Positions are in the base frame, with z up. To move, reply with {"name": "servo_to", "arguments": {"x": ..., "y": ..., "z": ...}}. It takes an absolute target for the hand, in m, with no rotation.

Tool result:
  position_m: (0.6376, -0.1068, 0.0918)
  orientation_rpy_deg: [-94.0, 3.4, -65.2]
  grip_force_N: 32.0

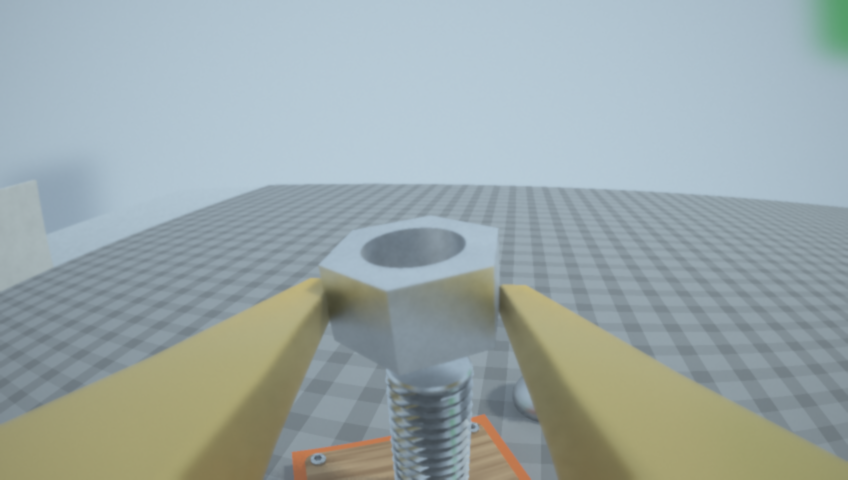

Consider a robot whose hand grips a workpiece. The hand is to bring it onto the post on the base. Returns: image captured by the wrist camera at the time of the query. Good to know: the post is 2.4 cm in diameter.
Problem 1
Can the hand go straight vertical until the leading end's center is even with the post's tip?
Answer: {"name": "servo_to", "arguments": {"x": 0.6376, "y": -0.1068, "z": 0.0787}}
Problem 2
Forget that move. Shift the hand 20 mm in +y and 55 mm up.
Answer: {"name": "servo_to", "arguments": {"x": 0.6376, "y": -0.0868, "z": 0.1468}}
